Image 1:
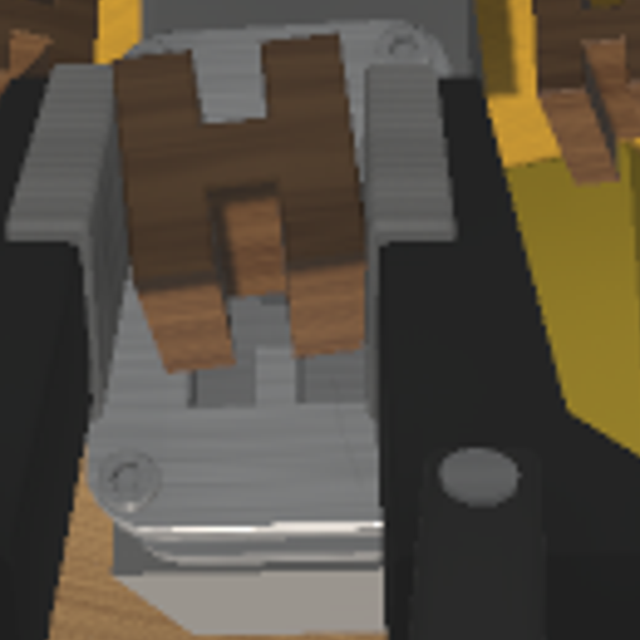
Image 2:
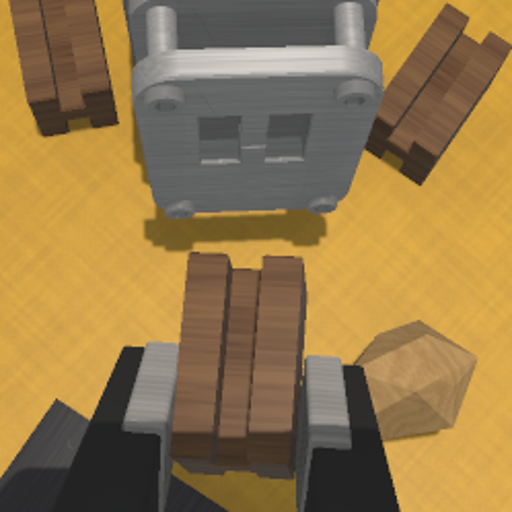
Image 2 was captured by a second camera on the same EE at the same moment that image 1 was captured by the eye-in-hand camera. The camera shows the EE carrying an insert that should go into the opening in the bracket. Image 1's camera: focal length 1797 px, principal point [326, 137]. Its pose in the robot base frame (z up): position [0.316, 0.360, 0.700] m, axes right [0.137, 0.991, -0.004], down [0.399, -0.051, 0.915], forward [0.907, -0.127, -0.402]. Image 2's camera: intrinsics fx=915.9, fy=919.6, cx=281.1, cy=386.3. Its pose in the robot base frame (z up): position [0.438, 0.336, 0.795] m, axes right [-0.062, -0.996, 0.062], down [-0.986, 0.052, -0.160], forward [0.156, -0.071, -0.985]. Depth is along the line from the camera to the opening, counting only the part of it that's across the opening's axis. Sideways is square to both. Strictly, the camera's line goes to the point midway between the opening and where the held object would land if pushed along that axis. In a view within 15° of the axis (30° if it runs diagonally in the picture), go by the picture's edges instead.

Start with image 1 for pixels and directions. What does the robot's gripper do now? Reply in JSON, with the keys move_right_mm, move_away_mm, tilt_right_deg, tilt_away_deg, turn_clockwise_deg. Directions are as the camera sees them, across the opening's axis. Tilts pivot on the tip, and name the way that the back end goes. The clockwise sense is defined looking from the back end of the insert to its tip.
{"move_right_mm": -0.3, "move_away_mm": 4.0, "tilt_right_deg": -5, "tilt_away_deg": 7, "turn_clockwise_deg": 7}

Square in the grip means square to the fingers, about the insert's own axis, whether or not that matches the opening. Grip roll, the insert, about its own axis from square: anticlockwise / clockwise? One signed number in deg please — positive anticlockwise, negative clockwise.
+7
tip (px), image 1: [253, 268]
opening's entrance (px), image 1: [276, 317]
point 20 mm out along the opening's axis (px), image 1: [244, 258]
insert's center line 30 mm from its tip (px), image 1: [240, 169]
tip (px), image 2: [251, 273]
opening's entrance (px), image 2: [253, 140]
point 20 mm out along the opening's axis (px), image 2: [260, 245]
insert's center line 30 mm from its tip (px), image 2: [237, 442]
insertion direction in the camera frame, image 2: [-0.06, -0.99, 0.16]
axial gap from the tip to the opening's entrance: 26.2 mm
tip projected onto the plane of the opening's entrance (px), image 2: [242, 132]
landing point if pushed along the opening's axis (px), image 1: [294, 346]

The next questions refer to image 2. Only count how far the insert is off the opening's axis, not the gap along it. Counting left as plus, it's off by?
1.9 mm

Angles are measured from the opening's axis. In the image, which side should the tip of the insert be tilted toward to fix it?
Left

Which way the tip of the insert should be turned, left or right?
It should be turned to the left.
